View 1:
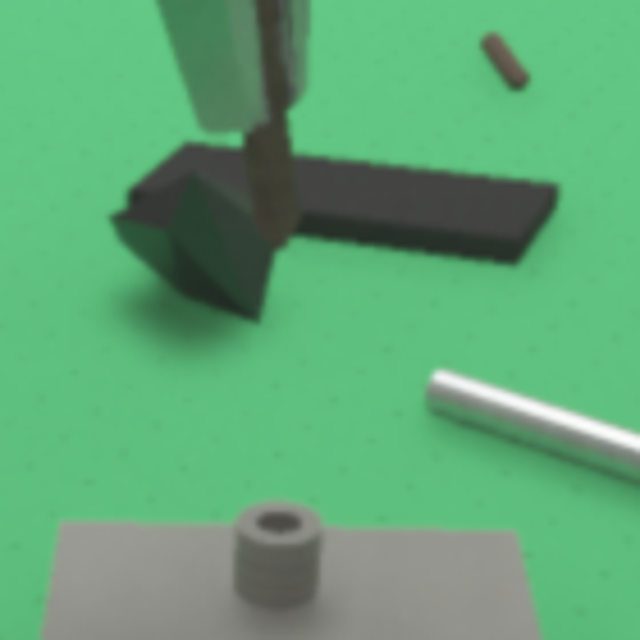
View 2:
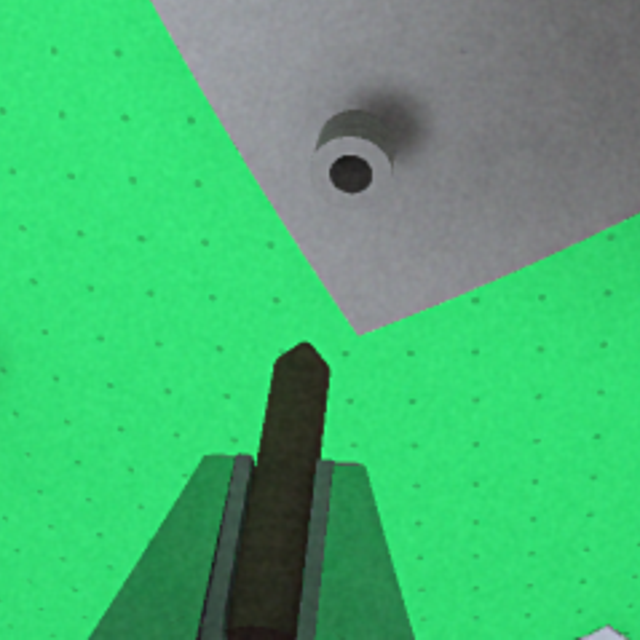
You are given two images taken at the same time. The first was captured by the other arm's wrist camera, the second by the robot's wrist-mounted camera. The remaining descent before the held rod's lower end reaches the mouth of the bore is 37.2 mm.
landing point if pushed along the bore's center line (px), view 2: (338, 191)
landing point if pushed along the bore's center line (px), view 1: (266, 511)
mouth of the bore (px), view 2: (350, 174)

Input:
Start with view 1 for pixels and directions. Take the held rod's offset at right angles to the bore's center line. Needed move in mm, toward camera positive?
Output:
3 mm

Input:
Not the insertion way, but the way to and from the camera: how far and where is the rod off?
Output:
3 mm too far from the camera
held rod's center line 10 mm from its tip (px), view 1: (270, 168)
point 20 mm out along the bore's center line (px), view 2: (337, 245)

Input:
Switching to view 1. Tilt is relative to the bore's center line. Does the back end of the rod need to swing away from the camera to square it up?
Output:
No
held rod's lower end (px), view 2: (305, 346)

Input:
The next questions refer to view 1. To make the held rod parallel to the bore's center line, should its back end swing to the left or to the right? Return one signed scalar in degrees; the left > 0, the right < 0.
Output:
-10

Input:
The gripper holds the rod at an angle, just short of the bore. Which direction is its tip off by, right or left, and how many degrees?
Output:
Right, 10 degrees
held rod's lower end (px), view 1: (280, 248)
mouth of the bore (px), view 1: (279, 522)
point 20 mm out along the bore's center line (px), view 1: (287, 385)

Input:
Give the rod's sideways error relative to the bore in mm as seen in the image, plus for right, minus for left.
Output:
-2 mm

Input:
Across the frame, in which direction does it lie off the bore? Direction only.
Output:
left
